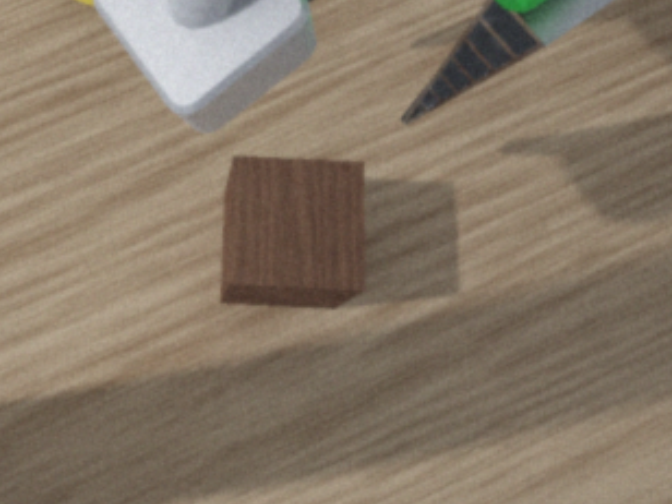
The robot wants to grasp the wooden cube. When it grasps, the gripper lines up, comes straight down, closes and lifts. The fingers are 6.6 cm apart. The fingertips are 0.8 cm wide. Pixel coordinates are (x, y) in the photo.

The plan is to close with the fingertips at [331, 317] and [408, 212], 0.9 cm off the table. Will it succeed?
No
